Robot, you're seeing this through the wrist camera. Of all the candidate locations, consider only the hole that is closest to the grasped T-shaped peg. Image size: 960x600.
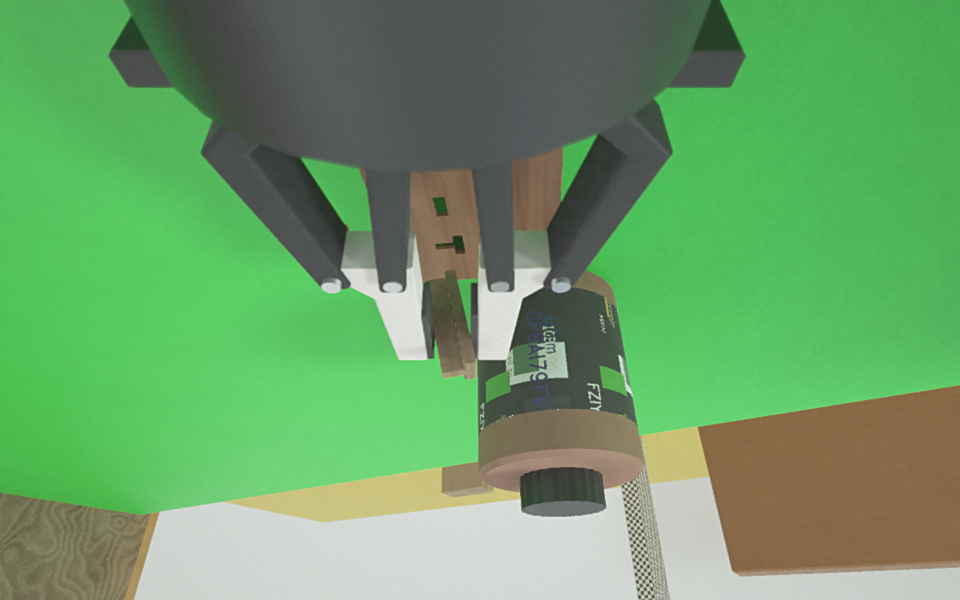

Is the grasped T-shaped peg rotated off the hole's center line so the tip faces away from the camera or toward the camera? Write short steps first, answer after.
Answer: Tip at [440, 280]
30 mm back along its center line: [455, 356]
If it were straight, that would be at [437, 359]
The difference has a component of 2.0 px toward the camera
At about 1.42 px/mm, that's 2.0 / 1.42 = 1.4 mm
Its tail end leans asin(1.4 / 30) = 3° that way, so its tip points away from the camera
Answer: Away
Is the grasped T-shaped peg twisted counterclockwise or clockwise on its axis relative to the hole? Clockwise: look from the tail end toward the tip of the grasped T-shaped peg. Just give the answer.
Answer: Clockwise
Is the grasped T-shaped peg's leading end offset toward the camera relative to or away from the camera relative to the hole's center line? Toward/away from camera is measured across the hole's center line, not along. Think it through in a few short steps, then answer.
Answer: Tip at [440, 280], hole at [449, 245]
Gap along the axis ≈ 17.8 mm
Pushed straight in, it lands at [441, 239]
Its miss has a component of 6.0 px toward the camera
Scale that way ≈ 1.74 px/mm
Offset = 6.0 / 1.74 = 3.4 mm
Answer: Toward
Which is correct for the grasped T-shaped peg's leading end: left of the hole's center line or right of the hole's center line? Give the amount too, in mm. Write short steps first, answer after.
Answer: Tip at [440, 280], hole at [449, 245]
Gap along the axis ≈ 17.8 mm
Pushed straight in, it lands at [441, 239]
Its miss has a component of 8.1 px left
Scale that way ≈ 2.76 px/mm
Offset = 8.1 / 2.76 = 2.9 mm
Answer: Left, 2.9 mm
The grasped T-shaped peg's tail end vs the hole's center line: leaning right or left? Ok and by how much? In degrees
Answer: Right, 11°
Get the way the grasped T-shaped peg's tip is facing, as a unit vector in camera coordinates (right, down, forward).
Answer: [-0.20, -0.82, 0.54]
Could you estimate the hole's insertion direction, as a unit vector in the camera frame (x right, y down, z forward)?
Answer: [-0.01, -0.85, 0.52]
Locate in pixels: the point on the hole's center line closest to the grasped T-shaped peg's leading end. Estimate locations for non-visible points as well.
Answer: [448, 286]
